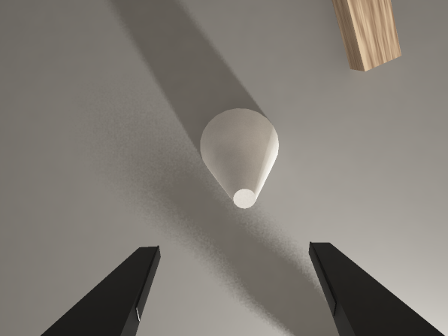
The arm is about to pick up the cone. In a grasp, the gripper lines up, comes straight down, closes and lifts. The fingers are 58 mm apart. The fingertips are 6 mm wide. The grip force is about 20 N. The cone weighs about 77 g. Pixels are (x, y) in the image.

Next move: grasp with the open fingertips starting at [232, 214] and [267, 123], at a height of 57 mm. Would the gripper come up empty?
No
